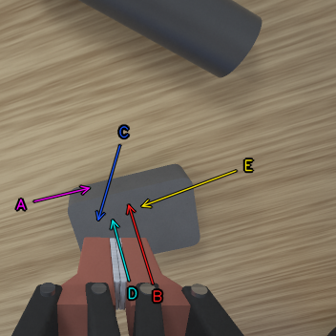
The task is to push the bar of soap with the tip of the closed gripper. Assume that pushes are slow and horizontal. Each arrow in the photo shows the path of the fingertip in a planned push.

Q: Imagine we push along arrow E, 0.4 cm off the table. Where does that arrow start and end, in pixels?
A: From (236, 170) to (142, 206)

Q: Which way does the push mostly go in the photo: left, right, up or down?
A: left

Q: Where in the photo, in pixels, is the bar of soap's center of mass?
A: (132, 216)

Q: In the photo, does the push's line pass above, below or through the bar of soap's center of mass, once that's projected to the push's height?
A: Through it

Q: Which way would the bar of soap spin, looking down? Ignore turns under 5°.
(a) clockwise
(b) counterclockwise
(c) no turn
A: c
